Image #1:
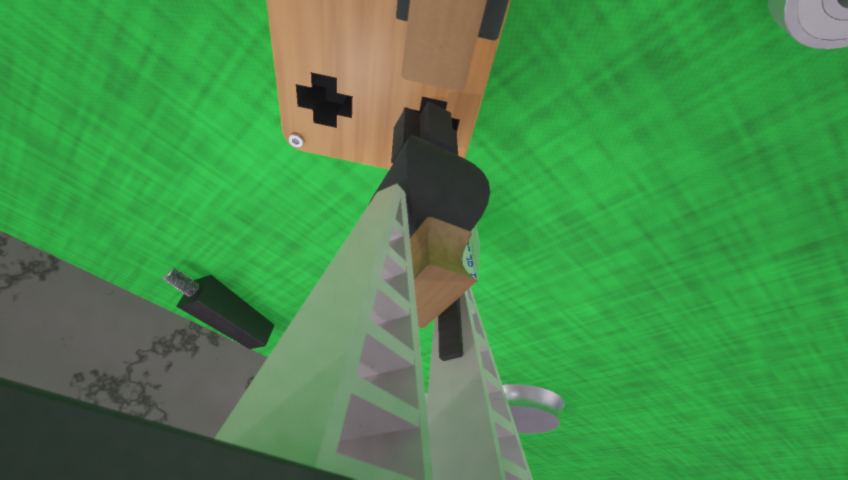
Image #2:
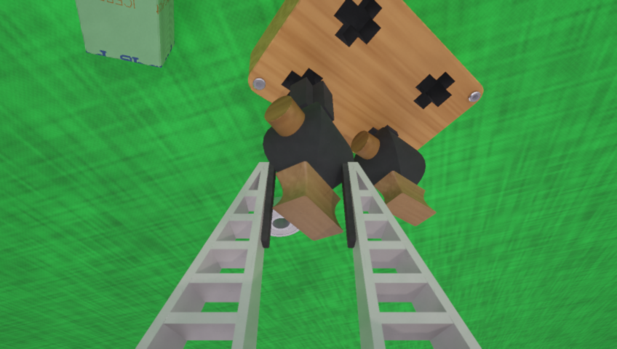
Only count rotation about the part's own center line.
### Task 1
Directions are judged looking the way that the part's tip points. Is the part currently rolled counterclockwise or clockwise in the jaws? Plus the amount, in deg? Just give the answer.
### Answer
counterclockwise, 31.5°
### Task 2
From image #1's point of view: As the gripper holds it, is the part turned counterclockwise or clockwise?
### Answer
counterclockwise
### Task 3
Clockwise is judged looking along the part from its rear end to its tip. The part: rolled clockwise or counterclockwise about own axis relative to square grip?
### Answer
counterclockwise
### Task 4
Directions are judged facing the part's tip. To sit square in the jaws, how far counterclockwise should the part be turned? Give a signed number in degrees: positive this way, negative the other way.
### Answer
31.5
